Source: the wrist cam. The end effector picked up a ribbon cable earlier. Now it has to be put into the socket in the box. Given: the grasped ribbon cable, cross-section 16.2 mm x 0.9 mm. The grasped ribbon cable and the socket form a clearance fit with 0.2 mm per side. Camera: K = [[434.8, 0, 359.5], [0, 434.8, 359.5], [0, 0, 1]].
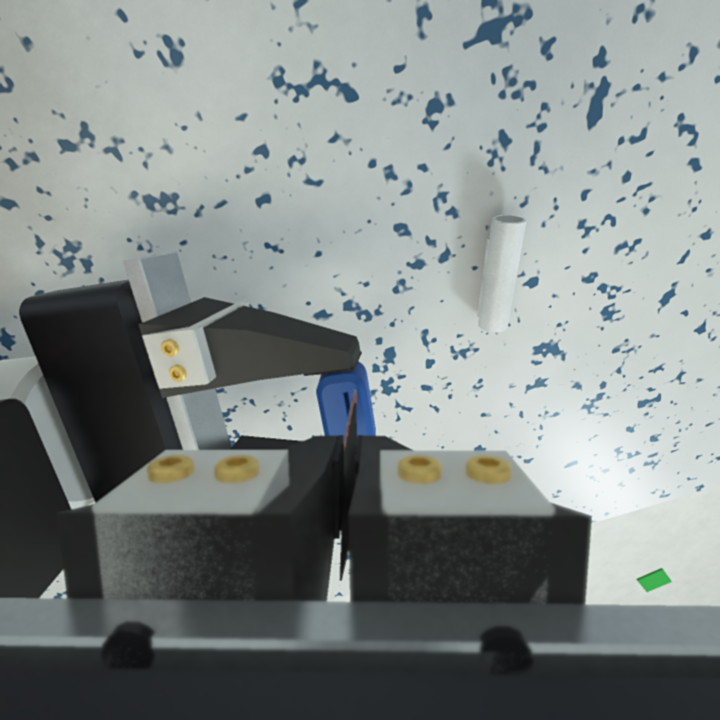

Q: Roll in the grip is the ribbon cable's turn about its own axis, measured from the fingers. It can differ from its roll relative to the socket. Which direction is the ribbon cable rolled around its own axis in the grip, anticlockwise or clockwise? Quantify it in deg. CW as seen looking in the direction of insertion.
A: 12° clockwise
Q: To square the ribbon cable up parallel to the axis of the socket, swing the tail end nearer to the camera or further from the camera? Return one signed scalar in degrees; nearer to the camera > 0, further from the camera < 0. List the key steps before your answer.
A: If it were straight, the ribbon cable would be seen about 26° from end-on
It's seen about 25° from end-on
Its tail end leans 26 - 25 = 1° nearer to the camera, so its leading end points further from the camera
Final answer: -1
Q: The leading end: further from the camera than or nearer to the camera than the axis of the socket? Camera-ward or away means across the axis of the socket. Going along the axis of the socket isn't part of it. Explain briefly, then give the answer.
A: Leading end at [350, 413], socket at [349, 416]
Gap along the axis ≈ 2.7 mm
Pushed straight in, it lands at [350, 409]
Its miss has a component of 7.1 px nearer to the camera
Scale that way ≈ 2.89 px/mm
Offset = 7.1 / 2.89 = 2.5 mm
Final answer: Nearer
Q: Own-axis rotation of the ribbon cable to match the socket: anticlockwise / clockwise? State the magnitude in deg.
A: 20° anticlockwise
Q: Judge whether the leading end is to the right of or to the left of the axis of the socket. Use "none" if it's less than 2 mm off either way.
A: none
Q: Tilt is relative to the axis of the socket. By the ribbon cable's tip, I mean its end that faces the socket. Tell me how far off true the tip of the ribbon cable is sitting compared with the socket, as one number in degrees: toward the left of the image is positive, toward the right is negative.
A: 3°
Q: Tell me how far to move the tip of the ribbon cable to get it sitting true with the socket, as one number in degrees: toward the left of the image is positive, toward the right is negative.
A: -3°
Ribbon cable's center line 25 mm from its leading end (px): [349, 455]
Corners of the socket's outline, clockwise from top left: [343, 392], [347, 392], [355, 439], [351, 440]
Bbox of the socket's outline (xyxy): [343, 392, 355, 440]
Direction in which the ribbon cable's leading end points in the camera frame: [-0.02, -0.31, 0.95]
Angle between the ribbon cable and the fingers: 9°
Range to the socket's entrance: 13.8 cm
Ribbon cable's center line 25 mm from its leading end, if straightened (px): [345, 456]
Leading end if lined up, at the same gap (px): [349, 420]
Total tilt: 3°
